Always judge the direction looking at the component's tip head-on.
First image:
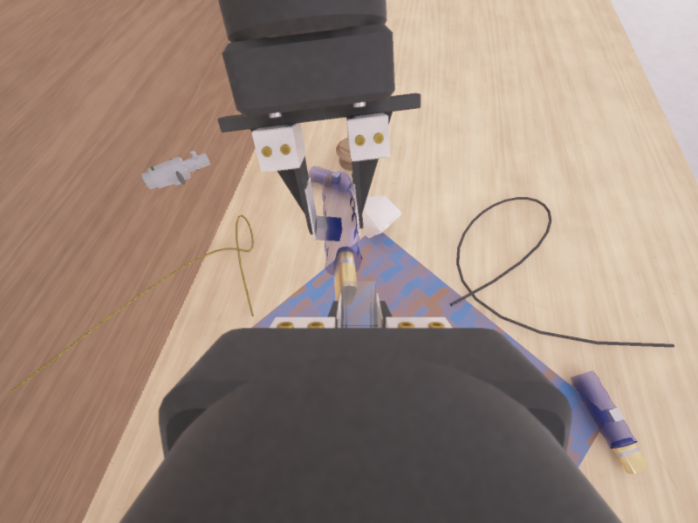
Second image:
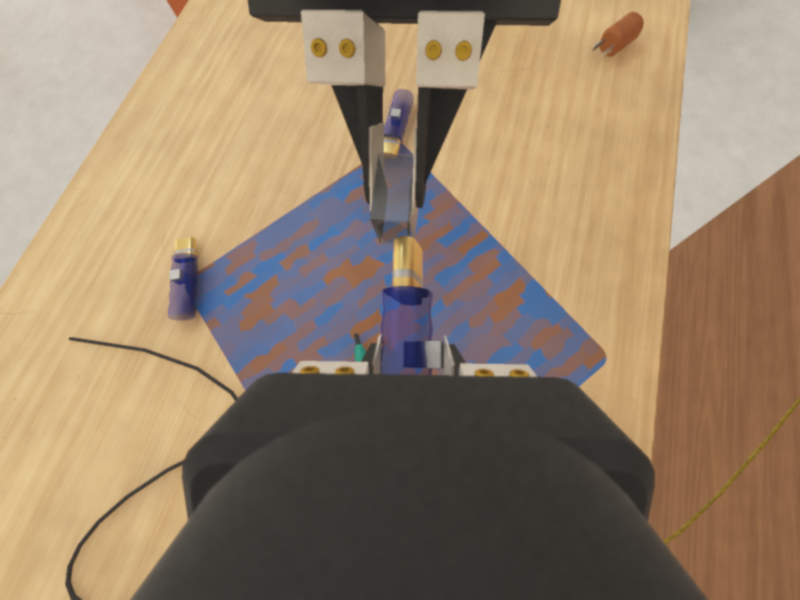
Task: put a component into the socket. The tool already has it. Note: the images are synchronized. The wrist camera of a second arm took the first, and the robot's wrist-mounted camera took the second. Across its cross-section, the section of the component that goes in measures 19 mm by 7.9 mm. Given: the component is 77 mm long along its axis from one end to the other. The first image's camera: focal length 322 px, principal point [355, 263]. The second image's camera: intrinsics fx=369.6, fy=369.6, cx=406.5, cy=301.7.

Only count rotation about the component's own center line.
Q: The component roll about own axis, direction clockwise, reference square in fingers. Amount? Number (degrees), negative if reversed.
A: 15.7
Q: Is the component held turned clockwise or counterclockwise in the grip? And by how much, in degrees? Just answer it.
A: Clockwise, 15.7°
